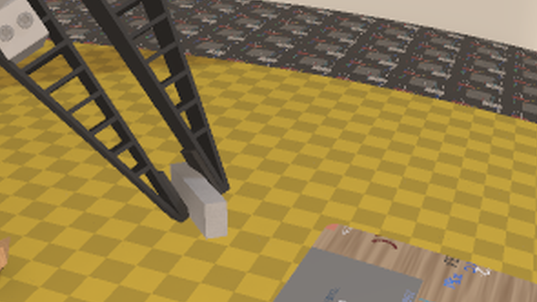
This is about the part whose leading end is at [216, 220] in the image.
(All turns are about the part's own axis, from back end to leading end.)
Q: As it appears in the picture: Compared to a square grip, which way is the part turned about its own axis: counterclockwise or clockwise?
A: clockwise

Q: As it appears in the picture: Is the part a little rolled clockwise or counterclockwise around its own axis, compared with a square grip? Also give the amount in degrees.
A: clockwise, 26°
